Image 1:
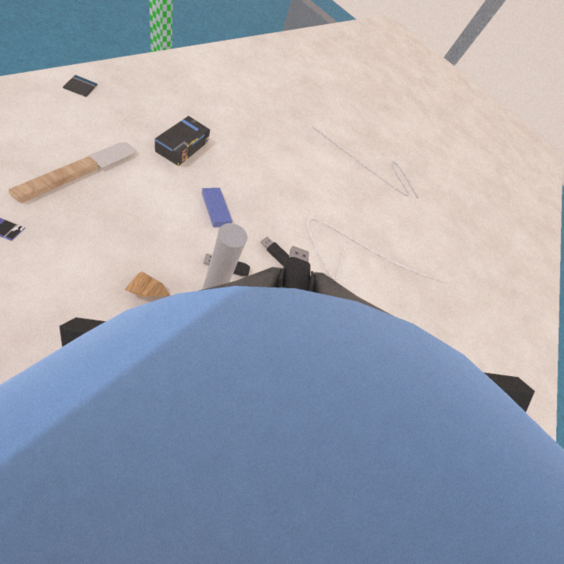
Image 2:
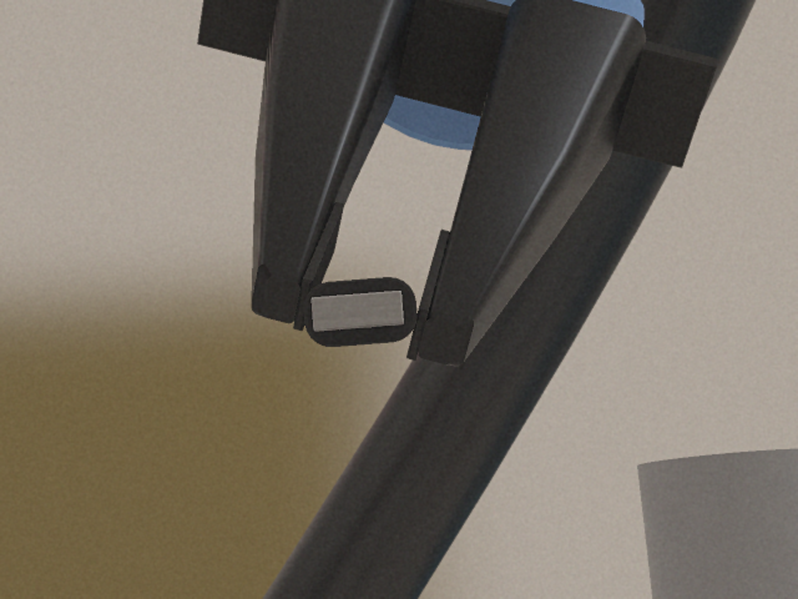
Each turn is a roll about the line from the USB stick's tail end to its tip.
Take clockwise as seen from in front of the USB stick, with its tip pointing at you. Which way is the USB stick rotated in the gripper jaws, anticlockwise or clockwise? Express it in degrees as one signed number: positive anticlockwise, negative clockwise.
19.1

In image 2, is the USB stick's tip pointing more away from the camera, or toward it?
toward

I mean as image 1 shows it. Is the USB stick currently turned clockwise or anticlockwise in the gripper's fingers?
clockwise

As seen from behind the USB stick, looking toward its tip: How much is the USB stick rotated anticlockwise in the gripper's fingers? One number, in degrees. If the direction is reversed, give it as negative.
-19.1
